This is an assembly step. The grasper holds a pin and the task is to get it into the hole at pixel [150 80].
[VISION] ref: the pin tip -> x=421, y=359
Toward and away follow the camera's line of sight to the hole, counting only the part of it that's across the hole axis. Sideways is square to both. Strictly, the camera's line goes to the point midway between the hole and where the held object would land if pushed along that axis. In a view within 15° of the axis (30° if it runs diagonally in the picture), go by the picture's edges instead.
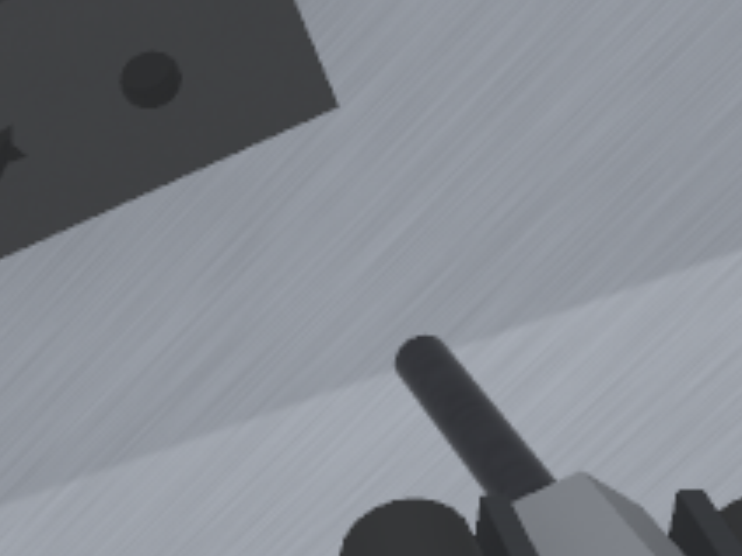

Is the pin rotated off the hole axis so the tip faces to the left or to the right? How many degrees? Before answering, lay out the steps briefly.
Tip at x=421, y=359
30 mm back along its center line: x=561, y=539
If it were straight, that would be at x=539, y=549
The difference has a component of 24.0 px to the right
At about 12.19 px/mm, that's 24.0 / 12.19 = 2.0 mm
Its tail end leans asin(2.0 / 30) = 4° that way, so its tip points to the left
Final answer: 4 degrees left
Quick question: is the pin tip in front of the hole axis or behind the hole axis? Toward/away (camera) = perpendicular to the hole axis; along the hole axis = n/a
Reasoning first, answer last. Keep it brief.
Tip at x=421, y=359, hole at x=150, y=80
Gap along the axis ≈ 17.4 mm
Pushed straight in, it lands at x=369, y=275
Its miss has a component of 274.9 px away from the viewer
Scale that way ≈ 8.26 px/mm
Offset = 274.9 / 8.26 = 33.3 mm
Final answer: Behind
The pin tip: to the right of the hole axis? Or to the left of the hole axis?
Right
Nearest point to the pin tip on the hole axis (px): x=183, y=149
